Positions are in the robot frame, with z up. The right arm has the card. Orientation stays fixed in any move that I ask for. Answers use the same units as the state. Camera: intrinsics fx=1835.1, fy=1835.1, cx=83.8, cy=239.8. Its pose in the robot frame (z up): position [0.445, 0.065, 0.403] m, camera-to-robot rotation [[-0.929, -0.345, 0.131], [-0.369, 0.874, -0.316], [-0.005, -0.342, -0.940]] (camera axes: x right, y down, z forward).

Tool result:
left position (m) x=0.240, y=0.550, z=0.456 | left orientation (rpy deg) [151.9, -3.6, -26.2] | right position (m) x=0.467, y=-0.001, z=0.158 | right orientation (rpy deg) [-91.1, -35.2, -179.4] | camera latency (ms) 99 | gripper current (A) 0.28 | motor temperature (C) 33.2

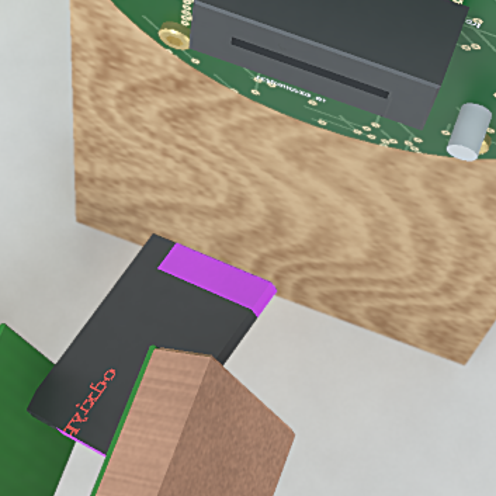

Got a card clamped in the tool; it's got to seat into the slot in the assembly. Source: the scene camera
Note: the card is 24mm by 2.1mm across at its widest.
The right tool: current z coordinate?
0.158 m

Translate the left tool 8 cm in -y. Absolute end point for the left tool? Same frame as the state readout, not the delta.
x=0.240, y=0.470, z=0.456

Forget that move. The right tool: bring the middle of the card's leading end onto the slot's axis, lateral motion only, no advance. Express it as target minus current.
x=-0.003, y=0.000, z=0.000
